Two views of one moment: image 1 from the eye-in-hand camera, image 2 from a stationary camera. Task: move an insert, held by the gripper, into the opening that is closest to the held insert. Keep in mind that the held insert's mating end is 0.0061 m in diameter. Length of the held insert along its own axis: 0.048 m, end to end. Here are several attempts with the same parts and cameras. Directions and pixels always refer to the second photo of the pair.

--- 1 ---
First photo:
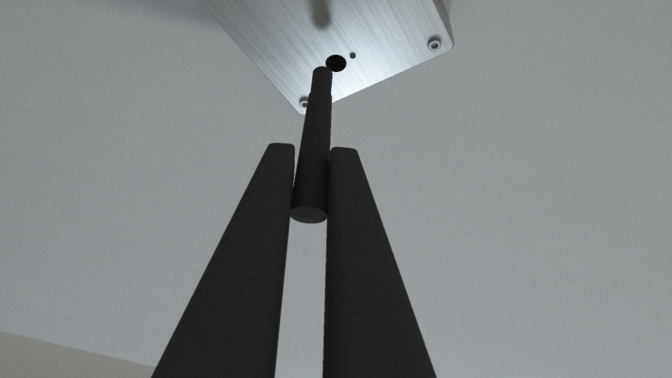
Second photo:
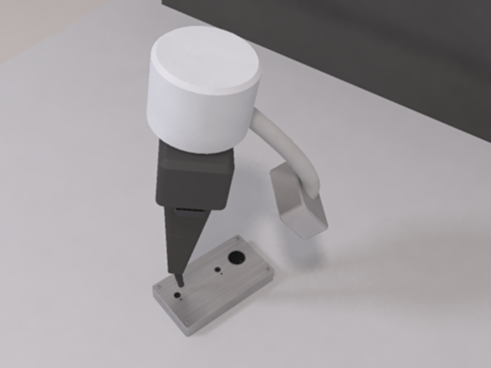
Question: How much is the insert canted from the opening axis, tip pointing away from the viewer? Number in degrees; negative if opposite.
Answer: -2

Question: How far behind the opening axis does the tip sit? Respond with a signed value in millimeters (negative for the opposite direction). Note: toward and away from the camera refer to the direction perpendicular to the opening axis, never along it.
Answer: +3.7

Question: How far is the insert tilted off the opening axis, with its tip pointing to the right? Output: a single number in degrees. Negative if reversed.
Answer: +8

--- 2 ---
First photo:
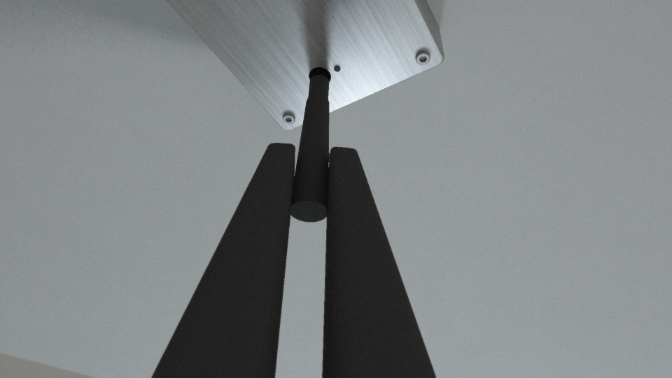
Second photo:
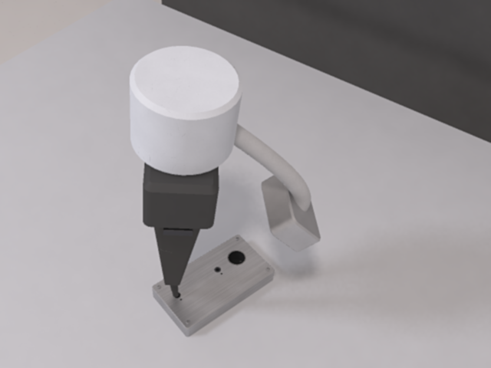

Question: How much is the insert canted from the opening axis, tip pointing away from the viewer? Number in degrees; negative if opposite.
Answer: +1

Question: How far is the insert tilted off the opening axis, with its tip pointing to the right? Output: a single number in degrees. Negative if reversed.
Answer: +4

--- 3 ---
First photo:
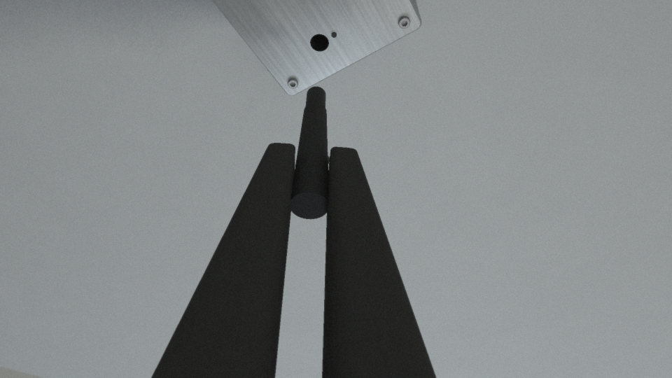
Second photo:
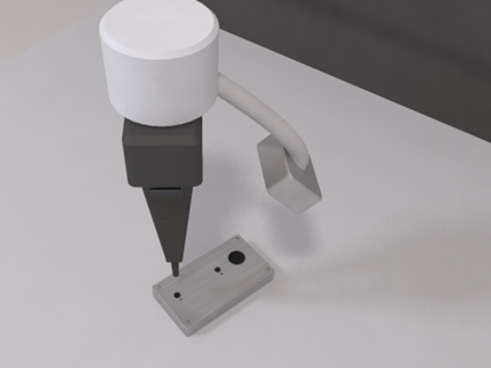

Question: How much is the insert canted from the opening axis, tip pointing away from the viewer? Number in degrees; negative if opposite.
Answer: 0

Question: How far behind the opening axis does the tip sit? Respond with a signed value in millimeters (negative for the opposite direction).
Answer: 0.0

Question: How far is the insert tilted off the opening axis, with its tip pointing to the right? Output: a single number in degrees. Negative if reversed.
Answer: 0

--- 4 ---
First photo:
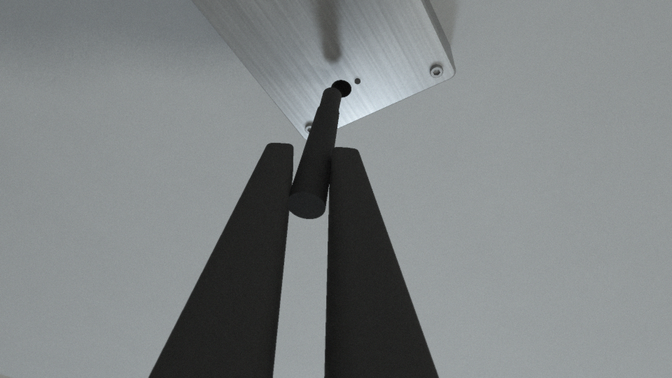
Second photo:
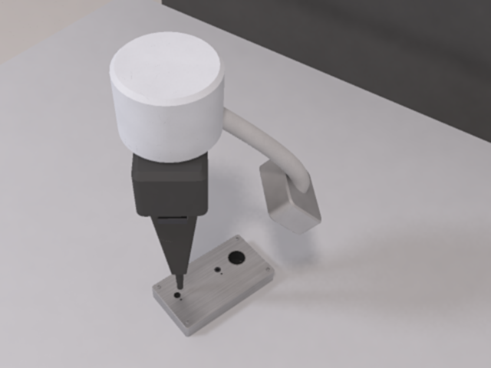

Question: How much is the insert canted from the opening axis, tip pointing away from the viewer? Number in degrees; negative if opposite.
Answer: -4

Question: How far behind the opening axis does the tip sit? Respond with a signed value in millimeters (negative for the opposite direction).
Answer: +2.4

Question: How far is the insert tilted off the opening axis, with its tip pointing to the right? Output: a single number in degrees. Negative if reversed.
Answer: 0
